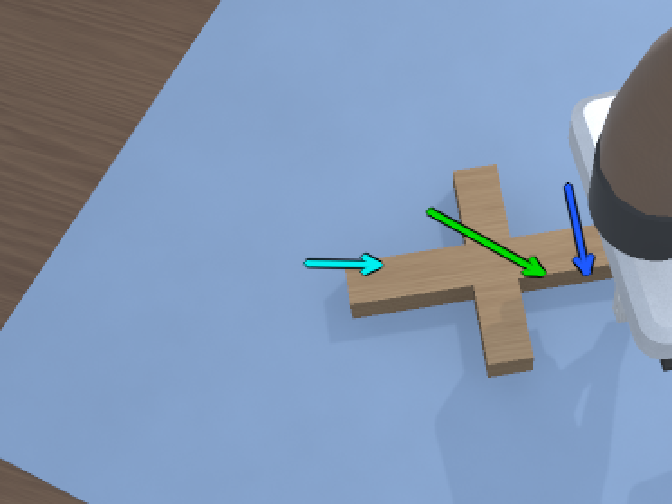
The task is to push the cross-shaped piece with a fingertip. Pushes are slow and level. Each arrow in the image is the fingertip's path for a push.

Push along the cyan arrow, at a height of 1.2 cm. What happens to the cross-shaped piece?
It slides along with almost no turn.
